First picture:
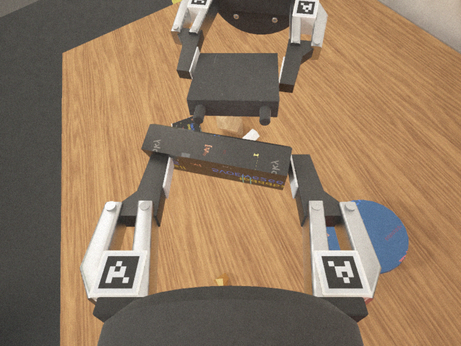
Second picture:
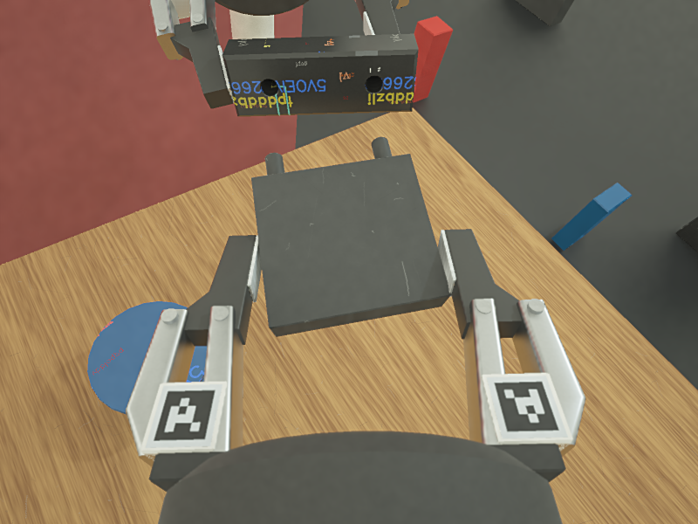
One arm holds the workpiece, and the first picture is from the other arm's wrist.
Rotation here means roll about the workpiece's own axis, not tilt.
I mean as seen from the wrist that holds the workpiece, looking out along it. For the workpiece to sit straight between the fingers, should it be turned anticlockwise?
Yes
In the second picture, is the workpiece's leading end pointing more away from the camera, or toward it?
Away
